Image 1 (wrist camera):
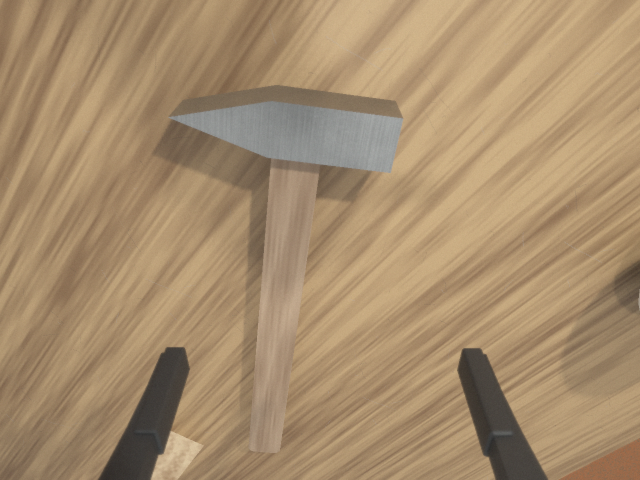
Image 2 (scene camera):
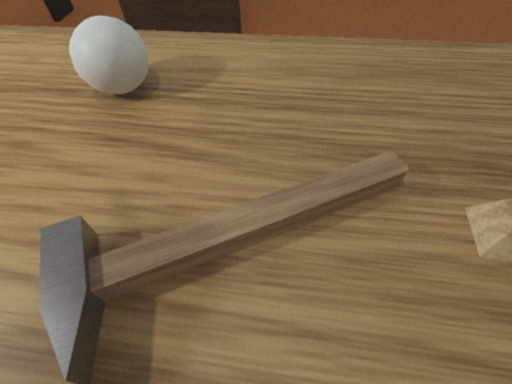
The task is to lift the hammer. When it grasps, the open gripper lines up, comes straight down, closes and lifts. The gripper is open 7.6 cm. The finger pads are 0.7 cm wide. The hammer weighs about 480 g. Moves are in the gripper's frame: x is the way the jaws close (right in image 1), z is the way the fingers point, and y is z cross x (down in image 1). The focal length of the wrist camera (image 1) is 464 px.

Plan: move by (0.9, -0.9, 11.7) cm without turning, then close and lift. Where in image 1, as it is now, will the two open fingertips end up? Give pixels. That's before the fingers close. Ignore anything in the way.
(263, 160) and (421, 160)

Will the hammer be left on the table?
No
